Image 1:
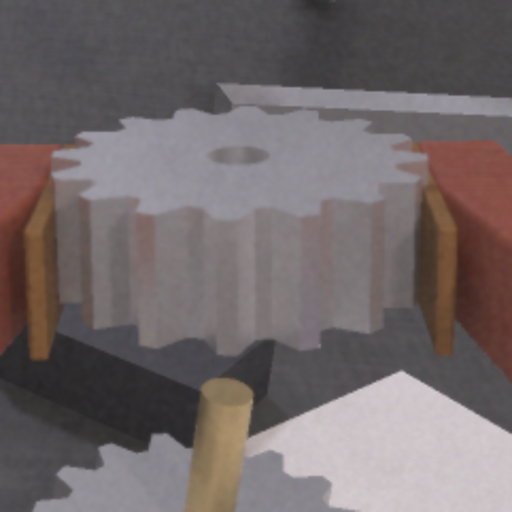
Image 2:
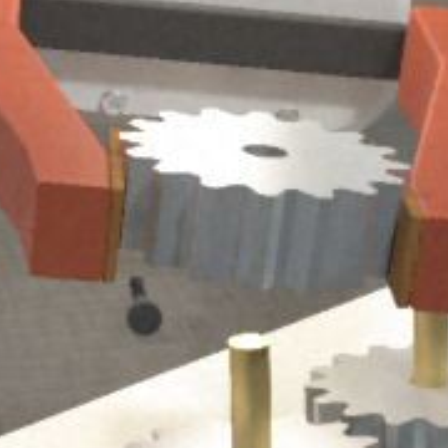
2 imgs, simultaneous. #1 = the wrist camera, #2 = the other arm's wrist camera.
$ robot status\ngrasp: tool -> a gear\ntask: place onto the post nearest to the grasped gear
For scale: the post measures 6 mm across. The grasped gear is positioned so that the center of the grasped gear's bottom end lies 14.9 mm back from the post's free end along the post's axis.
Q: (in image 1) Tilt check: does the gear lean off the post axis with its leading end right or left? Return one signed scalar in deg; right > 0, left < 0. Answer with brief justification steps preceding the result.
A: Leading end at (239, 272)
10 mm back along its center line: (238, 187)
If it were straight, that would be at (251, 189)
The difference has a component of 13.3 px left
At about 9.13 px/mm, that's 13.3 / 9.13 = 1.5 mm
Its top leans asin(1.5 / 10) = 9° that way, so its leading end points right
=> 9

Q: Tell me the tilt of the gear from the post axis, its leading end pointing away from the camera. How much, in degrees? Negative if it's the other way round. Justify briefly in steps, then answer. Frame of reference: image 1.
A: Leading end at (239, 272)
10 mm back along its center line: (238, 187)
If it were straight, that would be at (251, 189)
The difference has a component of 1.6 px farther from the camera
At about 3.38 px/mm, that's 1.6 / 3.38 = 0.5 mm
Its top leans asin(0.5 / 10) = 3° that way, so its leading end points closer to the camera
=> -3

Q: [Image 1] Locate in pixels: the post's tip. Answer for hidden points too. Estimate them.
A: (227, 392)

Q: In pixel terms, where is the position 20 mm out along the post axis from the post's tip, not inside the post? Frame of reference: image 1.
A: (251, 231)

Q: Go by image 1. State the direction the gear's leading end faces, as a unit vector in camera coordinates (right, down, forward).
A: [0.01, 0.98, 0.20]

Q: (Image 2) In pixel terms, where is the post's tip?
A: (249, 341)

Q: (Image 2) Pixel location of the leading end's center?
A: (251, 242)

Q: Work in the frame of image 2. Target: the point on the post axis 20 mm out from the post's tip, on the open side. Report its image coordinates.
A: (246, 208)

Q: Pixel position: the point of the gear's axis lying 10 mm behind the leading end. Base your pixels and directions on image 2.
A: (260, 175)

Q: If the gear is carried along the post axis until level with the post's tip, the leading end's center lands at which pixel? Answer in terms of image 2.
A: (253, 341)

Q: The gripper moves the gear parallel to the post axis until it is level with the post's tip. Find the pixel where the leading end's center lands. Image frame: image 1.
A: (222, 391)
